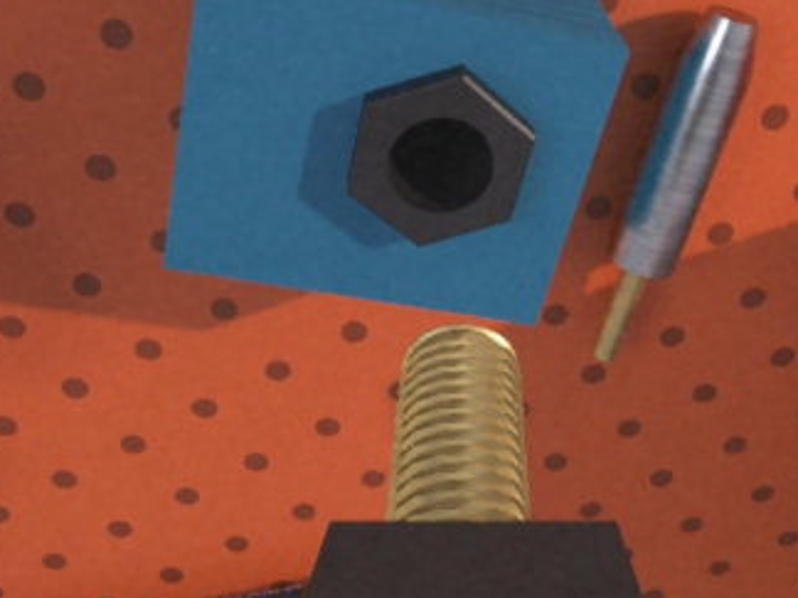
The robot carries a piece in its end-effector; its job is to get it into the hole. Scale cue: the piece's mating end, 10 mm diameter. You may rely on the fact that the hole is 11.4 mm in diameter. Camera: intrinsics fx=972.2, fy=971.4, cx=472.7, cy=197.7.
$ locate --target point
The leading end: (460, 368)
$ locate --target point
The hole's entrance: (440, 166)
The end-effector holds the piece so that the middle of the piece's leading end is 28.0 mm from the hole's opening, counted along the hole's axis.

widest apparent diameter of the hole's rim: 107 px
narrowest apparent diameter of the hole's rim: 94 px
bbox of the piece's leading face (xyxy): [403, 321, 517, 412]
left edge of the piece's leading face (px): (403, 371)
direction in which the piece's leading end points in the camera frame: [0.00, -0.48, 0.88]
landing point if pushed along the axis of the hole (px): (442, 201)
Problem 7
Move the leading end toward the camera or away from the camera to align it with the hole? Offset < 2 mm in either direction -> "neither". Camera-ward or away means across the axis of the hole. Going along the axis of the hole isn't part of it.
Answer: toward
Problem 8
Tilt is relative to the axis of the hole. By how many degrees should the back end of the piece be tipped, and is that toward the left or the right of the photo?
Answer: 5°, toward the right.
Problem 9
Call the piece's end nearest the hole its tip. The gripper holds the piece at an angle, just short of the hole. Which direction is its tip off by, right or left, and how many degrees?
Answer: Right, 5 degrees
